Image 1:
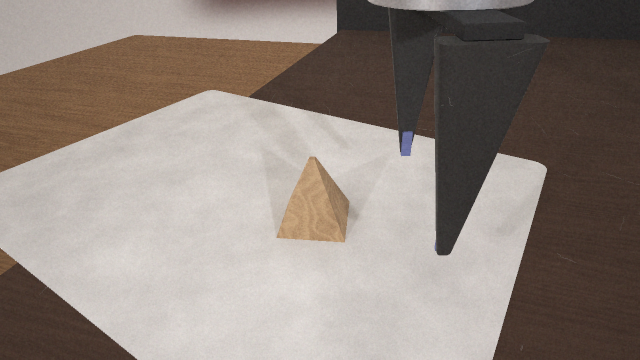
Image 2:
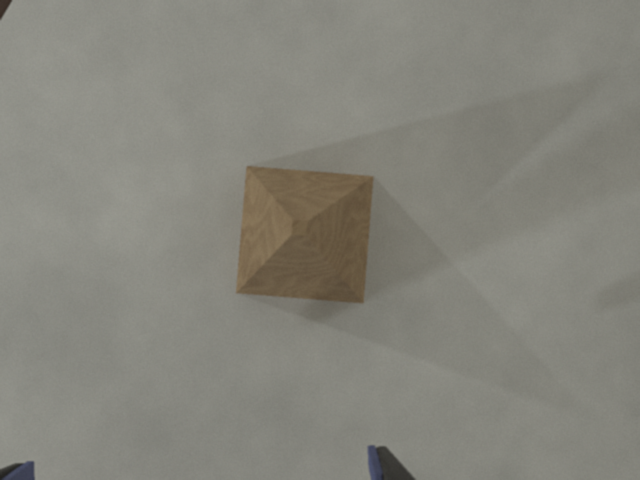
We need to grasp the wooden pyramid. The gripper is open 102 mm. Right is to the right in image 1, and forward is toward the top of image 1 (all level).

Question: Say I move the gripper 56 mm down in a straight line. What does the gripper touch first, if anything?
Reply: The table
